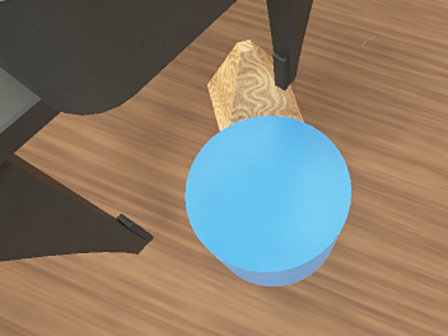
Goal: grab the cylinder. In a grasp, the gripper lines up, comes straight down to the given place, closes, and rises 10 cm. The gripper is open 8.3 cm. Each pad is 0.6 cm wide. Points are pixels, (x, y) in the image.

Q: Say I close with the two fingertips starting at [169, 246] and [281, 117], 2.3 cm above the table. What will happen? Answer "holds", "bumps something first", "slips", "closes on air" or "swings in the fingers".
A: slips
